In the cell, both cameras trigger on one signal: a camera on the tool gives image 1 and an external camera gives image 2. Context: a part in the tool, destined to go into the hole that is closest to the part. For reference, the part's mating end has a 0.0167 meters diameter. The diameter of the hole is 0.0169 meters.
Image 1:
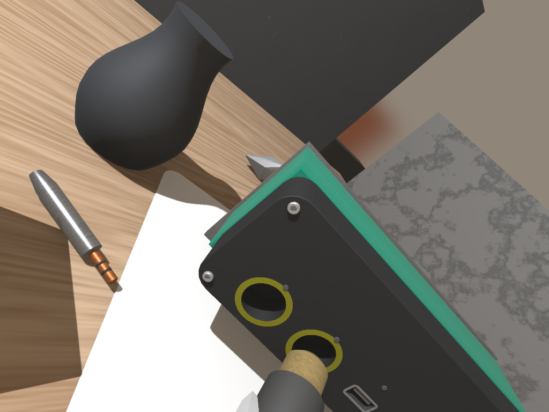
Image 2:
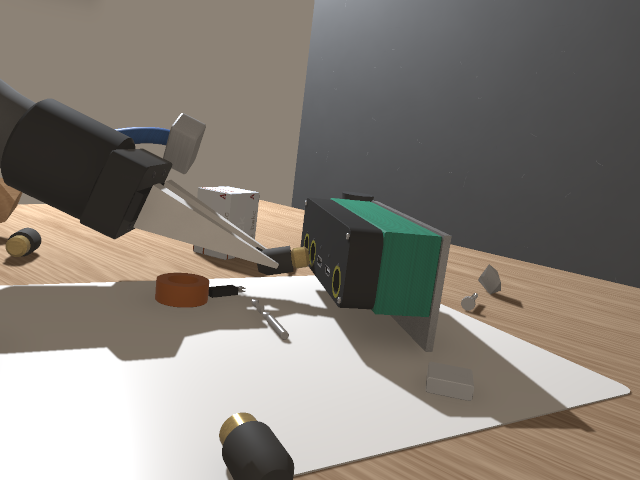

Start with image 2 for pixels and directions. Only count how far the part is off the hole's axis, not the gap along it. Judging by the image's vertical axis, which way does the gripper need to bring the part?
Up
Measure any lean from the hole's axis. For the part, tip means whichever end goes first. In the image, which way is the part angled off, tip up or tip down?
Tip up
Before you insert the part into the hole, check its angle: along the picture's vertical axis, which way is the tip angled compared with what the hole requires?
Up
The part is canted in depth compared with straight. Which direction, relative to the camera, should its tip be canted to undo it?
Away from the camera
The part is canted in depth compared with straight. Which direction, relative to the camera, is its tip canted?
Toward the camera
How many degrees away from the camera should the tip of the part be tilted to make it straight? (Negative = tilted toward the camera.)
12°
